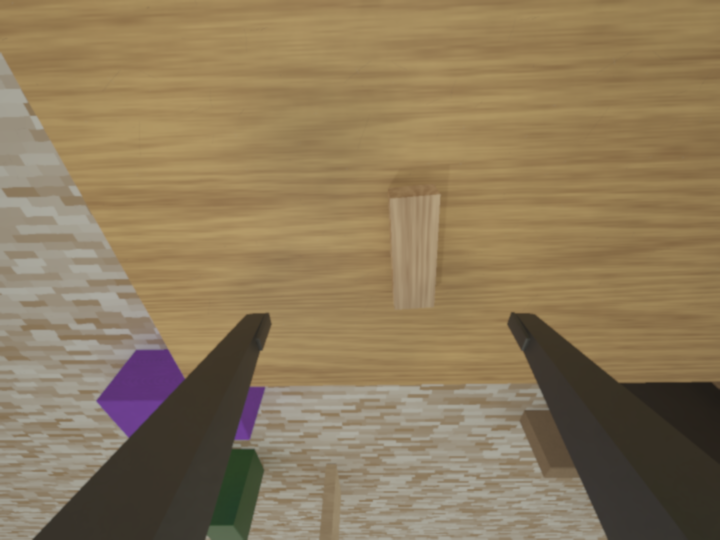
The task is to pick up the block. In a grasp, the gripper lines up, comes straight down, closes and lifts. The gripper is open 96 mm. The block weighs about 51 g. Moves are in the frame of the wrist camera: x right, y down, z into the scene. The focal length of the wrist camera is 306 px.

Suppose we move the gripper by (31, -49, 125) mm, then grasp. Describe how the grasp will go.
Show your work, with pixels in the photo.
Open fingertips: (354, 234) and (472, 233)
Their height above the table: 10 mm
Way in: clear.
The fingers overlap it by 12 mm from their tips.
Width at the pads: 35 mm
Once gripped, the pads press on it about 5° from head-on.
Weight: about 51 g
Center of mass: (412, 252), 17 mm horizontally from the middle of where it's gripped
The pads can hold that.
Answer: It's held firmly, and lifts cleanly.
